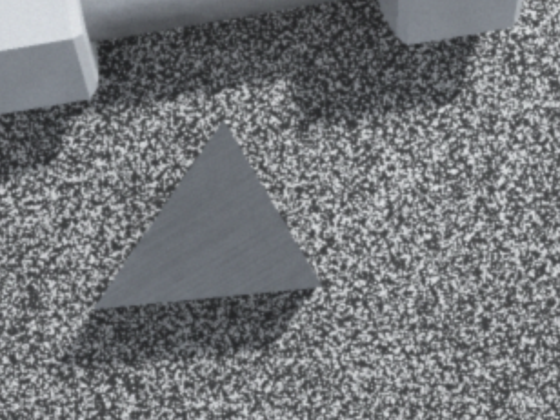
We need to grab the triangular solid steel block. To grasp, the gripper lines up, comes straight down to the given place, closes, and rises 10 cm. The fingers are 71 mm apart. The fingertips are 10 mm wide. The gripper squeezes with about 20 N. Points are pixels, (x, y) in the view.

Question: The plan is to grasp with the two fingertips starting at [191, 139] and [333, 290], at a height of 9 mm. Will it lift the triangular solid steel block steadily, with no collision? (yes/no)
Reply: yes
